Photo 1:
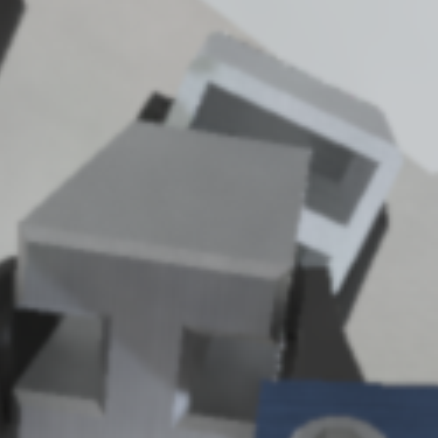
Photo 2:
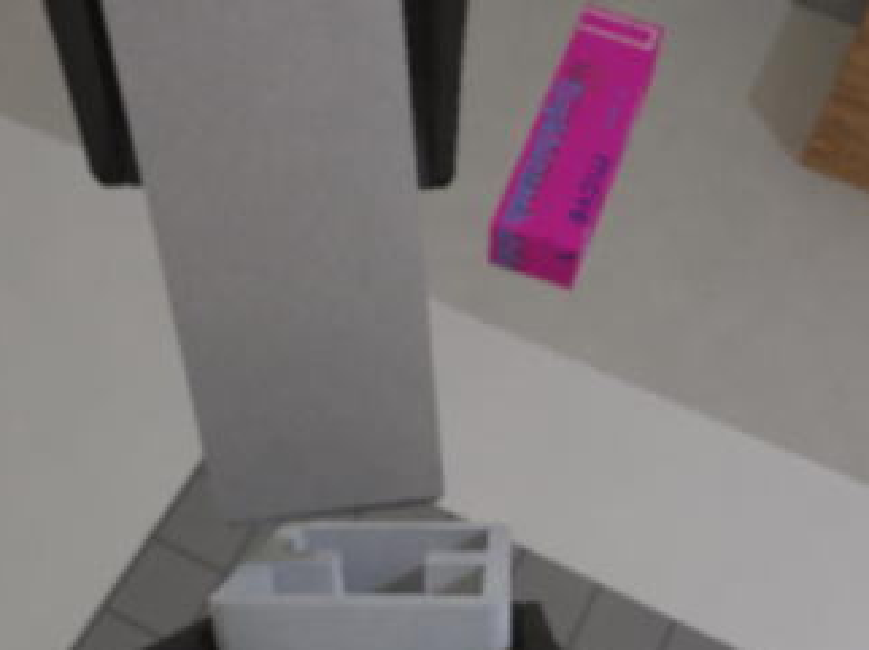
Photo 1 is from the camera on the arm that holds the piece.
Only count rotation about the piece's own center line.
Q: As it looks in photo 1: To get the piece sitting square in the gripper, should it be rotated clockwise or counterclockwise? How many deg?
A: counterclockwise, 7°
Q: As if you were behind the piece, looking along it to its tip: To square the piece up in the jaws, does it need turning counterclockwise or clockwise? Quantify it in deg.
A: counterclockwise, 7°
